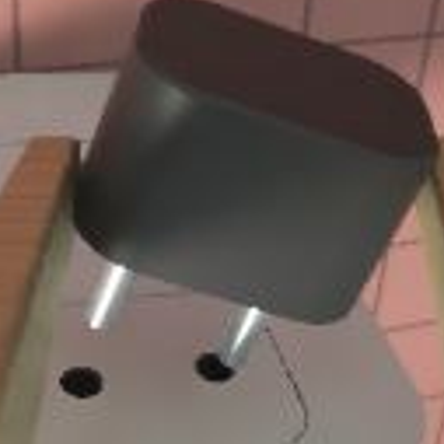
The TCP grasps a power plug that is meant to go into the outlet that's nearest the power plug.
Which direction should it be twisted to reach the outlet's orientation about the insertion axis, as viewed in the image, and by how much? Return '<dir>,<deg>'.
counterclockwise,18

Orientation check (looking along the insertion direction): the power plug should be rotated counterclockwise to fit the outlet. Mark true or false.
True

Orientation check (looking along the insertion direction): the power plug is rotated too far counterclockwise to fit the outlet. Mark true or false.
False

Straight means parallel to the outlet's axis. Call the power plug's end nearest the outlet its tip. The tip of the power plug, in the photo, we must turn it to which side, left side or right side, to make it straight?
right

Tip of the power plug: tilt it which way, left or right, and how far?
12° to the right

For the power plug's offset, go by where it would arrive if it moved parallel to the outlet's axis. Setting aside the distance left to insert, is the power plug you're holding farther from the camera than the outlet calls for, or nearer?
Farther

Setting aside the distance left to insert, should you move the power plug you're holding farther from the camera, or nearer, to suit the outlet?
Nearer

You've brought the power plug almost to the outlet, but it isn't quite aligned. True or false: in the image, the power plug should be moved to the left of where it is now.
True
